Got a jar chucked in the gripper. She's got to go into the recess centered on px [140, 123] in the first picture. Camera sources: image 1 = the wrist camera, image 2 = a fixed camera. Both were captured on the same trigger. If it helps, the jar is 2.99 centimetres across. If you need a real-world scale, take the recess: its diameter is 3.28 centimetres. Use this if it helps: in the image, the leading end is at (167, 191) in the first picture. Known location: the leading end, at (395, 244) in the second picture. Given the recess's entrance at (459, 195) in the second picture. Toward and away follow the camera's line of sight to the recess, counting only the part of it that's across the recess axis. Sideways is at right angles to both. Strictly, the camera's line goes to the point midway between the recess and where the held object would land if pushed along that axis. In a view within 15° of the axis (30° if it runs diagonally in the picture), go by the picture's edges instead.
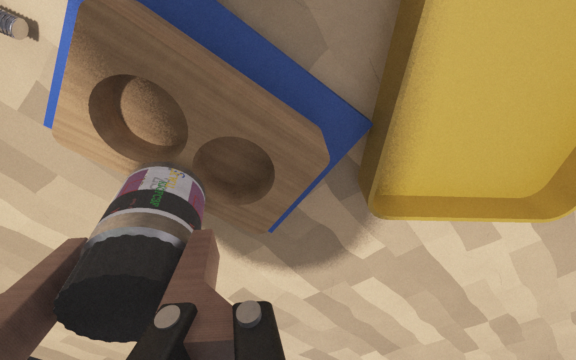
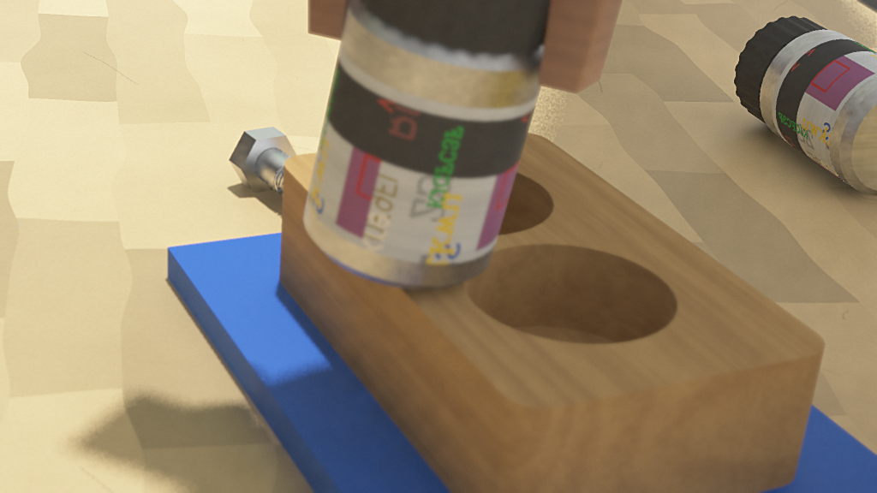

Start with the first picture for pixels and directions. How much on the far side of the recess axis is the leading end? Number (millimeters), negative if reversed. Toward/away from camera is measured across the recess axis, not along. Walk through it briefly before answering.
The first picture: leading end at (167, 191), recess at (140, 123)
The second picture: leading end at (395, 244), recess at (459, 195)
Let g be the gap along the axis, d the offset away from the first picture's camera, and s the offset to the right in the first picture
s ≈ 21.8 mm
In the first picture it looks 12.6 mm out along the axis: 0.57 g + 0.81 d - 0.15 s = 12.6
In the second picture it looks -8.7 mm out along the axis: 0.92 g - 0.14 d - 0.37 s = -8.7
Solving: g = 2.1 mm, d = 18.1 mm
Final answer: +18.1

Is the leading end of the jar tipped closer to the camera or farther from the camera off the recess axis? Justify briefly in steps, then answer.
Leading end at (167, 191)
50 mm back along its center line: (125, 308)
If it were straight, that would be at (94, 313)
The difference has a component of 14.8 px closer to the camera
At about 2.39 px/mm, that's 14.8 / 2.39 = 6.2 mm
Its tail end leans asin(6.2 / 50) = 7° that way, so its leading end points farther from the camera
Final answer: farther

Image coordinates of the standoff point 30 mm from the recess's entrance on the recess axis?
(87, 169)

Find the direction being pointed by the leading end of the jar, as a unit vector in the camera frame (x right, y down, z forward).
[-0.18, -0.54, 0.82]

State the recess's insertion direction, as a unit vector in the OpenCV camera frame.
[-0.03, -0.57, 0.82]

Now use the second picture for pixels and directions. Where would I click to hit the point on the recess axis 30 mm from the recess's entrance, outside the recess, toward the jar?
(476, 29)

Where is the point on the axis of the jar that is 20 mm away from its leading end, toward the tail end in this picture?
(424, 131)

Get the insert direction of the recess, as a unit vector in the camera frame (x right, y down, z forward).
[-0.08, 0.90, 0.43]

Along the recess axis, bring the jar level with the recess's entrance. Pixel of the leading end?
(394, 257)

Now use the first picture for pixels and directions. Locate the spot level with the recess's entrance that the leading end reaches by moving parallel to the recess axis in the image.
(169, 188)
